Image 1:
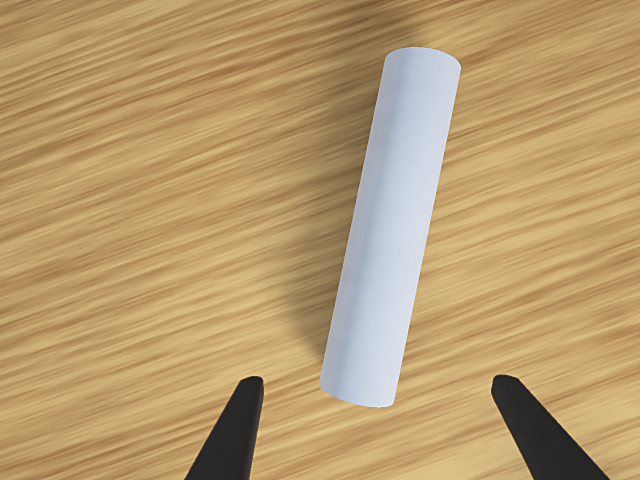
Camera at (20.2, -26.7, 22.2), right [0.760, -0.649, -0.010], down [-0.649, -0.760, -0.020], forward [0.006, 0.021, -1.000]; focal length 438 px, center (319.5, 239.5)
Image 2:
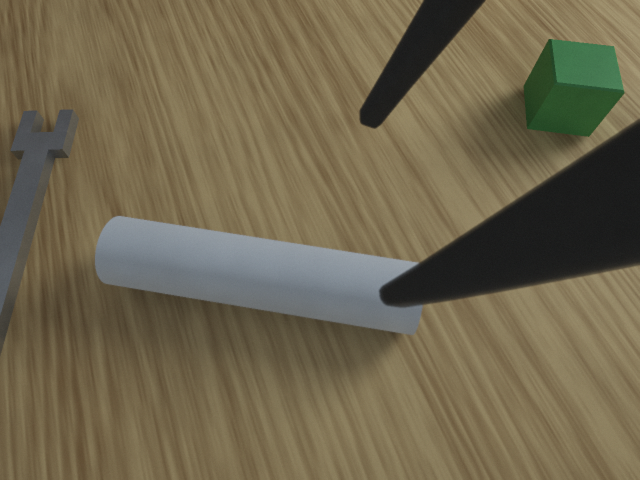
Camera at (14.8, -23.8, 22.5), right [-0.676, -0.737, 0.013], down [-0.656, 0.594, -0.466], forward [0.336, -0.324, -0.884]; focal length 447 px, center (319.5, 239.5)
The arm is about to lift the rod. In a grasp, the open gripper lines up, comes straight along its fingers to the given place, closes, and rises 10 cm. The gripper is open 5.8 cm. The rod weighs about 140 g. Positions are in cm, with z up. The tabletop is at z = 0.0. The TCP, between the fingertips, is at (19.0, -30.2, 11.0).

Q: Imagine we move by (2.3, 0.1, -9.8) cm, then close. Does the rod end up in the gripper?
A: Yes
